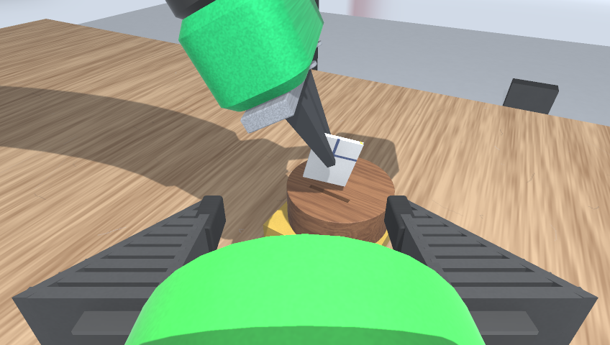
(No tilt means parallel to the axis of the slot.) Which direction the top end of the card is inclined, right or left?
It is inclined to the right.

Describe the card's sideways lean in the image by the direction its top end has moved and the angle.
Right, 13°

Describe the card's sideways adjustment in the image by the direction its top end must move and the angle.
Left, 13°

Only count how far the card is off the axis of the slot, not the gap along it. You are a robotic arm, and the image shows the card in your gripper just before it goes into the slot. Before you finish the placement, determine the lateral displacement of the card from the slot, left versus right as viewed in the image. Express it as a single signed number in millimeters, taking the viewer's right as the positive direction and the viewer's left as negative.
-3.2 mm

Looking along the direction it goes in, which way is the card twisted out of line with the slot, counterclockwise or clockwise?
It's twisted 27° counterclockwise out of line.

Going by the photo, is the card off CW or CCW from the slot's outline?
It's off 27° CCW.

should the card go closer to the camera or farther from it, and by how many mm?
closer to the camera, 2.2 mm

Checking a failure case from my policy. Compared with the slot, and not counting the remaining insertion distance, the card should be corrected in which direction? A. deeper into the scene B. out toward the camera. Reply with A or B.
B

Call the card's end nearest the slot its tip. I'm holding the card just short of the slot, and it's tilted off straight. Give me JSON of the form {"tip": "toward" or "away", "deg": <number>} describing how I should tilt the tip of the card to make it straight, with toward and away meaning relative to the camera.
{"tip": "toward", "deg": 9}

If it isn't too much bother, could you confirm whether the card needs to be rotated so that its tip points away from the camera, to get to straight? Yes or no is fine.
No

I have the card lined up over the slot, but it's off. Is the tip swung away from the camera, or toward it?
Away from the camera.
